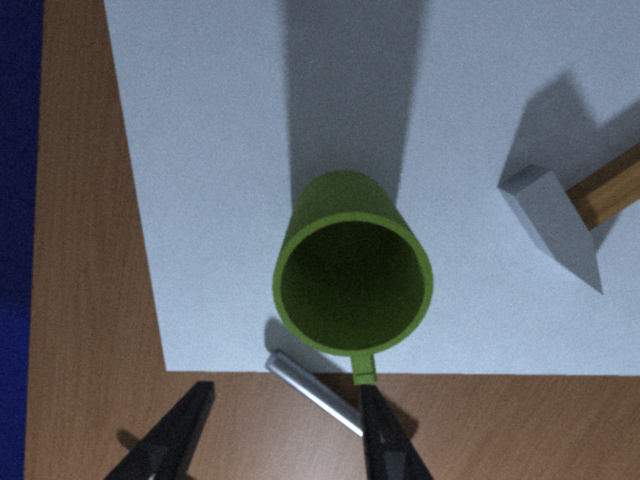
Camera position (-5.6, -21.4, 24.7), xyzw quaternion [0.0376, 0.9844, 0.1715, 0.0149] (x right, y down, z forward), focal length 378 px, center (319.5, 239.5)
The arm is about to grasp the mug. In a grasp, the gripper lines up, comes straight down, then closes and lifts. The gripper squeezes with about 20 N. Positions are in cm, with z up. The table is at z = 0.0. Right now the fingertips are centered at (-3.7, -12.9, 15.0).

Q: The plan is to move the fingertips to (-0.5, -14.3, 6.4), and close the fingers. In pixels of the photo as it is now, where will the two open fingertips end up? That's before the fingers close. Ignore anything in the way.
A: (195, 254) and (282, 256)

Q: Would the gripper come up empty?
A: Yes.

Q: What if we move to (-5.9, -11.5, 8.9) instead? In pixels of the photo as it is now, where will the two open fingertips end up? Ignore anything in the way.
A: (299, 321) and (395, 323)

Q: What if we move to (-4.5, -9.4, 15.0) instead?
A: (254, 469) and (385, 473)

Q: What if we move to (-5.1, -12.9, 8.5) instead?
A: (282, 291) and (378, 293)

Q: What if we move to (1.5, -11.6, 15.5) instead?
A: (60, 440) and (201, 444)

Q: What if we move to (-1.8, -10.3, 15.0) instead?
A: (173, 454) and (306, 457)

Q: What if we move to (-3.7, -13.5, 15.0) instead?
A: (211, 373) and (357, 376)

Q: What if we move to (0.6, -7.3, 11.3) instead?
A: (166, 434) and (264, 437)

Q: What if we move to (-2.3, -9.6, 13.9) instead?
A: (200, 441) and (322, 444)
